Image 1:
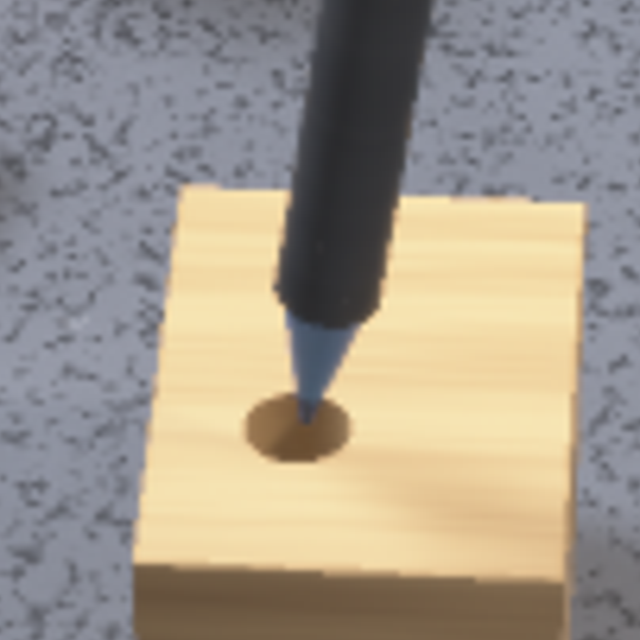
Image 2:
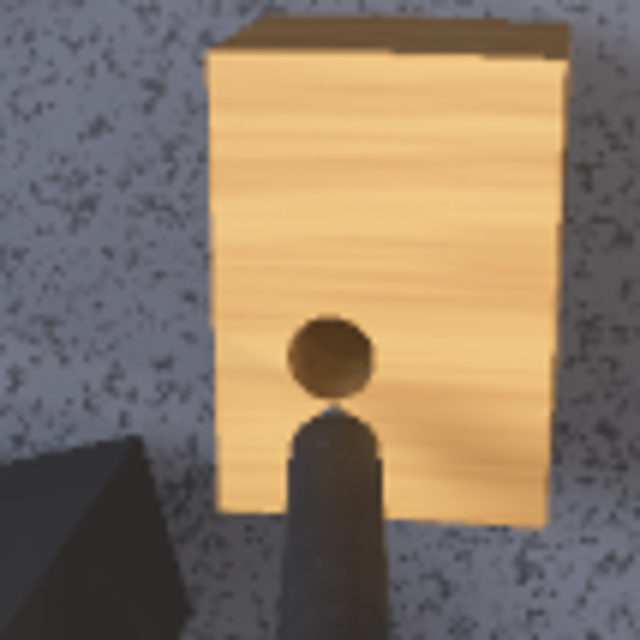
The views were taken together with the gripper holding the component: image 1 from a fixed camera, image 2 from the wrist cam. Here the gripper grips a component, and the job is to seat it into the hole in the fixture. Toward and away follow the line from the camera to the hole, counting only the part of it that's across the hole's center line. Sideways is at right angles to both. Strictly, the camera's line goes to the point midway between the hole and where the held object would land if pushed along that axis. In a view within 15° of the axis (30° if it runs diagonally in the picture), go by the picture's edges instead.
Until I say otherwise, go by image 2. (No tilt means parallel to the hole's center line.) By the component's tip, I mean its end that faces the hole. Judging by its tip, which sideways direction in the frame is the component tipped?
Left
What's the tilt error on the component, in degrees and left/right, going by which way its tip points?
7° left
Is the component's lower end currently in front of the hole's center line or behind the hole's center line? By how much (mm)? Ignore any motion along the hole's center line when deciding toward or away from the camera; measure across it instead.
4 mm behind
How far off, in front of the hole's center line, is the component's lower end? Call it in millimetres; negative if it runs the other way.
-4
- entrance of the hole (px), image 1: (297, 428)
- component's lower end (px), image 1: (305, 422)
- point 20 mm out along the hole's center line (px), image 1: (295, 260)
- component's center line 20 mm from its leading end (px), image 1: (333, 257)
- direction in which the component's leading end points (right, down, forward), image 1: [-0.15, 0.67, 0.73]
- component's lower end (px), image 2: (334, 407)
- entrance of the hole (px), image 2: (331, 358)
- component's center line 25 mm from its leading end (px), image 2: (334, 486)
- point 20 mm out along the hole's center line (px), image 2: (305, 412)
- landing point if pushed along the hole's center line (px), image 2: (340, 396)
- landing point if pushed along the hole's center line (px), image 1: (305, 459)
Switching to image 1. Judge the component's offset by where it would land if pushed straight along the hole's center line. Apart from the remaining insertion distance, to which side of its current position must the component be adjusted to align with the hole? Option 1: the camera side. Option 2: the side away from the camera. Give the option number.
2
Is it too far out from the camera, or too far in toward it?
Too far in toward the camera, 5 mm.
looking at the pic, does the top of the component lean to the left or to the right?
right
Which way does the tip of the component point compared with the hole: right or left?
Left
